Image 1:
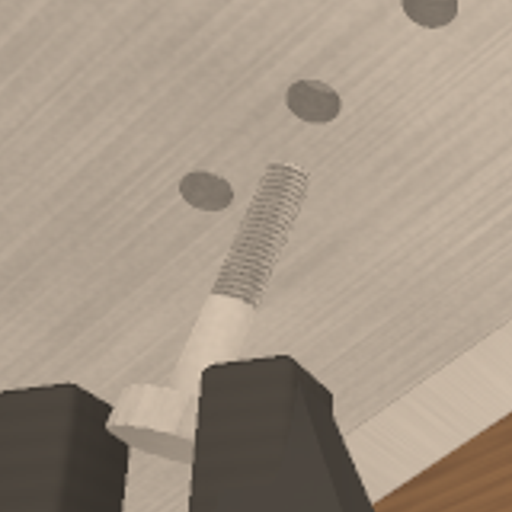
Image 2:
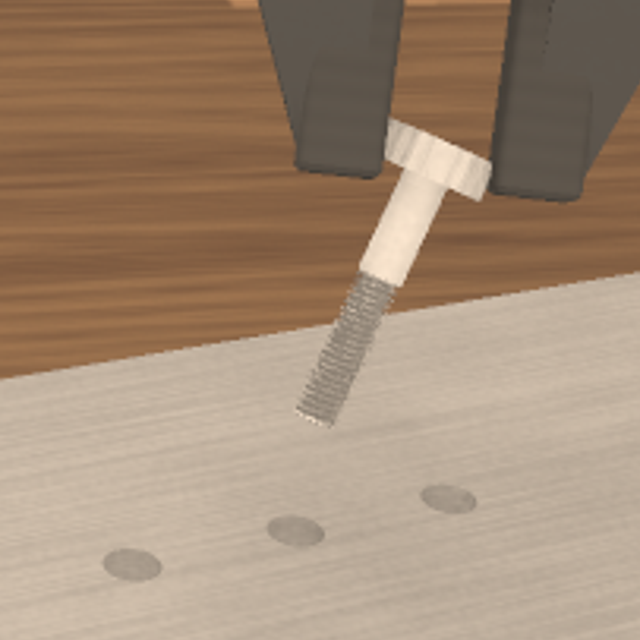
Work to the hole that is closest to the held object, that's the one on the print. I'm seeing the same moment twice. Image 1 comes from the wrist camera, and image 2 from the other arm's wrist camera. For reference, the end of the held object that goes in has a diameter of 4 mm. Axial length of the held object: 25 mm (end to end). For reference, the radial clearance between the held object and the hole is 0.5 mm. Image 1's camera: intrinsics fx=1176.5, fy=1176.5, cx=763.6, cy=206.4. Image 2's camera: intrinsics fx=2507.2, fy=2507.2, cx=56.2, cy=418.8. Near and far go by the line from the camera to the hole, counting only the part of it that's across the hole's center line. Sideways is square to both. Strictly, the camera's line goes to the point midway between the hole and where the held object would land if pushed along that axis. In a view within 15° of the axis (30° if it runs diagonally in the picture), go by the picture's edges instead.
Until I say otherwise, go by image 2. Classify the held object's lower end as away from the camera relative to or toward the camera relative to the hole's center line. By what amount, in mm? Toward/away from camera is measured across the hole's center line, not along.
0.6 mm away
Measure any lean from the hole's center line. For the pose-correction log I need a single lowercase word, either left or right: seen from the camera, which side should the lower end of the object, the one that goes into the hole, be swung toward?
right
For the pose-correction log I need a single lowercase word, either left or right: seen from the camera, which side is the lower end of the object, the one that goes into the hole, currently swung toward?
left
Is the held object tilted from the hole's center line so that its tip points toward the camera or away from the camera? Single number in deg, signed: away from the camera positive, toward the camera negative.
-23
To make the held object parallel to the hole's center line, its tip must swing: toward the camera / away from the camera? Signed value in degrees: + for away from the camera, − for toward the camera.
23
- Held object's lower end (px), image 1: (290, 172)
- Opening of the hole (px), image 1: (313, 101)
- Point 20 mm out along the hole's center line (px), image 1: (265, 232)
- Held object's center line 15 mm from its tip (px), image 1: (222, 326)
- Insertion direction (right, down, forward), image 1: [-0.11, -0.60, 0.79]
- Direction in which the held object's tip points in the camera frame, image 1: [0.17, -0.86, 0.49]
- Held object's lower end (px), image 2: (313, 419)
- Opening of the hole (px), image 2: (295, 531)
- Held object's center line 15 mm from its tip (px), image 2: (389, 256)
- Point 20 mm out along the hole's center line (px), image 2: (325, 324)
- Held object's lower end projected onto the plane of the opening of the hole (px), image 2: (297, 527)
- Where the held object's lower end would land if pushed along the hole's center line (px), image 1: (313, 107)
